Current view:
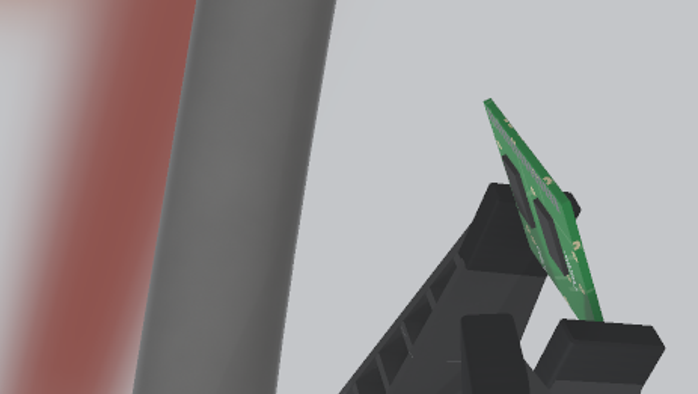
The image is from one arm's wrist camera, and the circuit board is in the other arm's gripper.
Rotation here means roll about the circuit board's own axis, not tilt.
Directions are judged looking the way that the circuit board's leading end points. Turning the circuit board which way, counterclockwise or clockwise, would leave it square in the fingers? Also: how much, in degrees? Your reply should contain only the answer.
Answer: Counterclockwise, 5°
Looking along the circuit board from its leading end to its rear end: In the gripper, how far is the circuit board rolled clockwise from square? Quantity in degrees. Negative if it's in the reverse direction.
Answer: -5
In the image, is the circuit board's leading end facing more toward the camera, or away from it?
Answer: Toward
